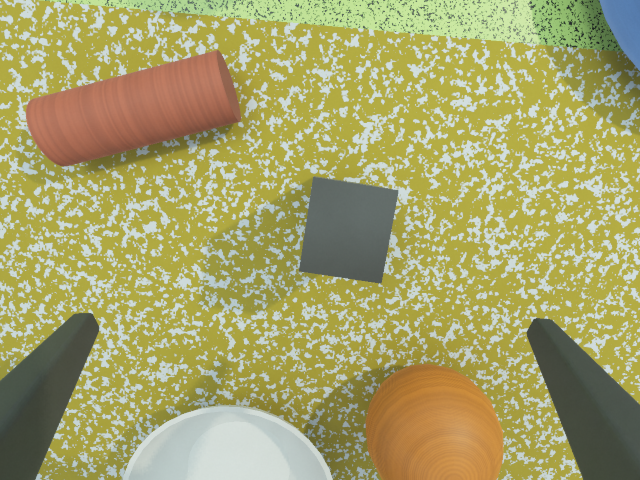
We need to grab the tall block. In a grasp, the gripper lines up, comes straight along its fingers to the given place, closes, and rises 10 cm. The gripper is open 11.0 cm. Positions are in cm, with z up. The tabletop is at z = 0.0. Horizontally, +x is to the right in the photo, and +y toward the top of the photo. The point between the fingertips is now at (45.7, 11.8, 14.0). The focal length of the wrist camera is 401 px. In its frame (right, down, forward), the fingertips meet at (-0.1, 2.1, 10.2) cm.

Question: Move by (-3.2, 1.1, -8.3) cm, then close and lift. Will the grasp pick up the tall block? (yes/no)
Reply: no

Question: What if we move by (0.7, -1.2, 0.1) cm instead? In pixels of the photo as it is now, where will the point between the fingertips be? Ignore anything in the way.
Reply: (339, 369)

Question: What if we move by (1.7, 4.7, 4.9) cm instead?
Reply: (462, 89)

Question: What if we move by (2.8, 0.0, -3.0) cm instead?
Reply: (399, 289)

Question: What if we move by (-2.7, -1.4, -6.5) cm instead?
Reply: (250, 297)
